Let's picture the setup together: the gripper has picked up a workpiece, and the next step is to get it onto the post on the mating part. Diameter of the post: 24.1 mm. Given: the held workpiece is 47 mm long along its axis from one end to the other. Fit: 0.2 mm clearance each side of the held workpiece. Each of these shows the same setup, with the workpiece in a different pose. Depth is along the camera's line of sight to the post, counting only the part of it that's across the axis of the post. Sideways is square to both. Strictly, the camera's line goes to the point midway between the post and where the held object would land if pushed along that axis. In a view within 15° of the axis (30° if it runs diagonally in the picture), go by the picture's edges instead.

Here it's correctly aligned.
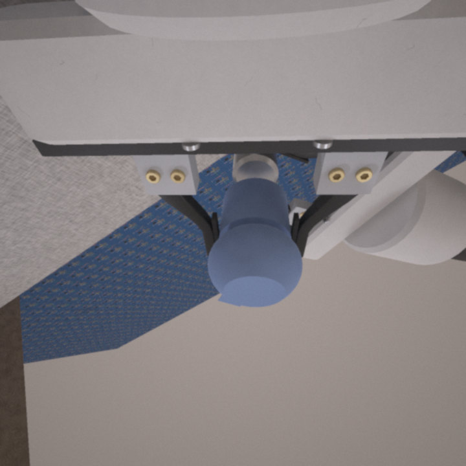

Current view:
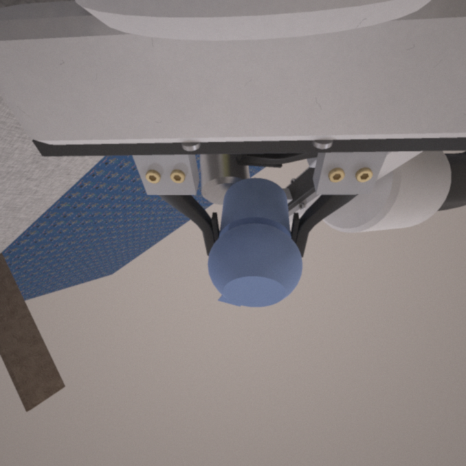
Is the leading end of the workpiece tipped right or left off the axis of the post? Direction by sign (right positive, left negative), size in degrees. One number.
+6
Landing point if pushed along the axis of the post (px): (253, 191)
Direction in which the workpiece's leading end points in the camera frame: [0.06, -0.75, 0.66]

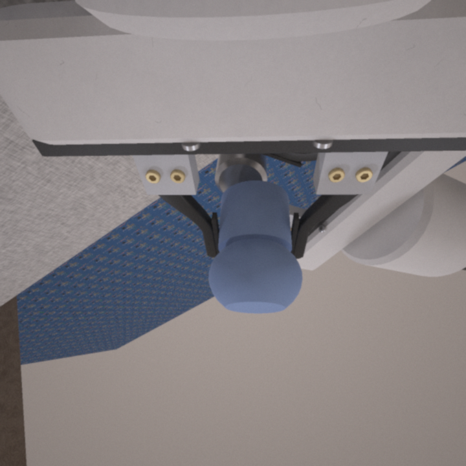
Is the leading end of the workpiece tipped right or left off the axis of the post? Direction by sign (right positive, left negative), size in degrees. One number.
-1
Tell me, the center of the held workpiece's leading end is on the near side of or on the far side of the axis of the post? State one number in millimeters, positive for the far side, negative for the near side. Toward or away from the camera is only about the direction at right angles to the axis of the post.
+3.5
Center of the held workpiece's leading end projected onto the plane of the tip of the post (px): (254, 189)
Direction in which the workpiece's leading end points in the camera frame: [0.03, -0.90, 0.44]

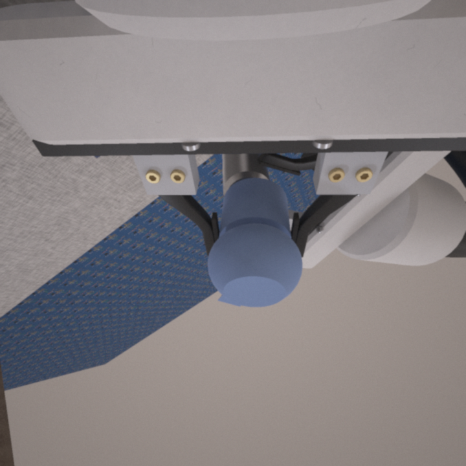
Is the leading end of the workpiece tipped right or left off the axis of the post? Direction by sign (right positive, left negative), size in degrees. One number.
+6
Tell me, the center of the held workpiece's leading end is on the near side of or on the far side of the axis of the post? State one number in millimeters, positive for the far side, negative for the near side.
-0.6
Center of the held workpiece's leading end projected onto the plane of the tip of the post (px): (253, 192)
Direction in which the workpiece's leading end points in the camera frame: [0.06, -0.75, 0.66]

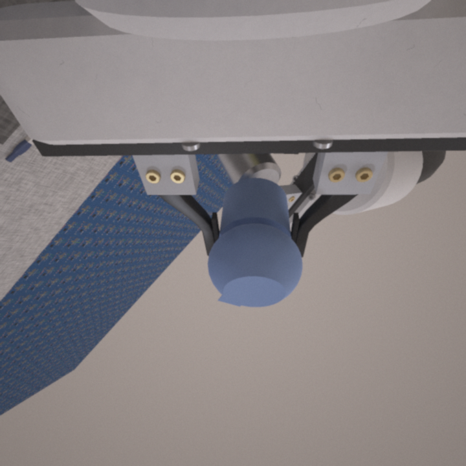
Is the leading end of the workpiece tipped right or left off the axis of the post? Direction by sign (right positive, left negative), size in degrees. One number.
+19
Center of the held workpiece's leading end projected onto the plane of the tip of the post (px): (248, 190)
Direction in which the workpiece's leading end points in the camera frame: [0.06, -0.75, 0.66]

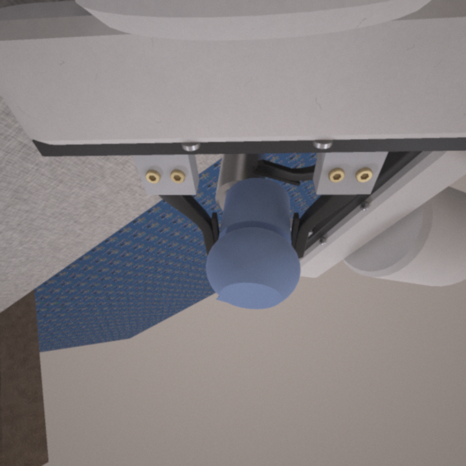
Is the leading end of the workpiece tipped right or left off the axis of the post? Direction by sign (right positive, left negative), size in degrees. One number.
+1
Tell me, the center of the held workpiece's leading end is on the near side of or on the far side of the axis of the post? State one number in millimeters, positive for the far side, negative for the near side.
-2.2
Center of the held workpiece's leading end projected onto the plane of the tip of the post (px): (257, 200)
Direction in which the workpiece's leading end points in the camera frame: [0.10, -0.79, 0.60]
